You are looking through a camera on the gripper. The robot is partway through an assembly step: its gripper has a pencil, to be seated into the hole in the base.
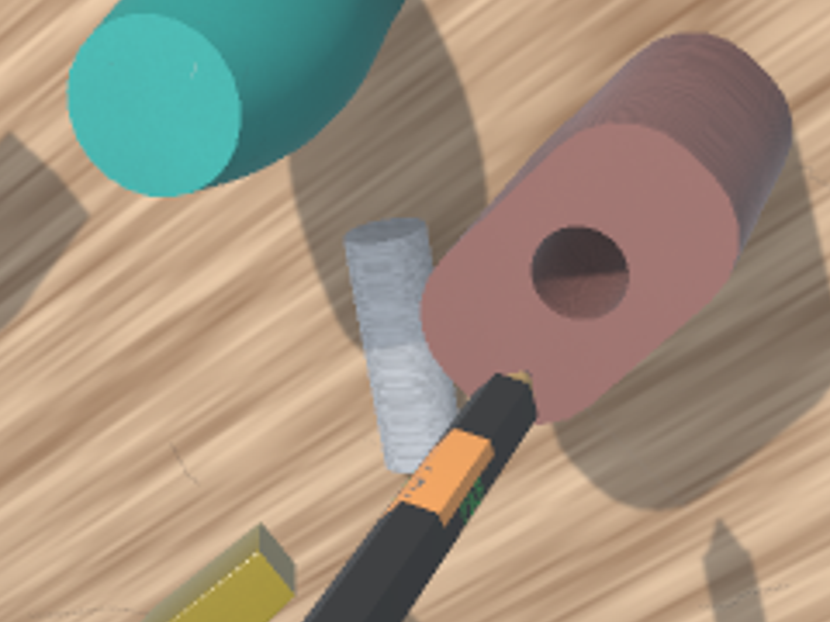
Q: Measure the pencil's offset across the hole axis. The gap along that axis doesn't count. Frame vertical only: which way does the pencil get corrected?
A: Toward the top

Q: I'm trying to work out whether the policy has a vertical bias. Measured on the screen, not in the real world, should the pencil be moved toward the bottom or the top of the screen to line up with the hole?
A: Top

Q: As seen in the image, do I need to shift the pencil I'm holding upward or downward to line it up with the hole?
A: upward
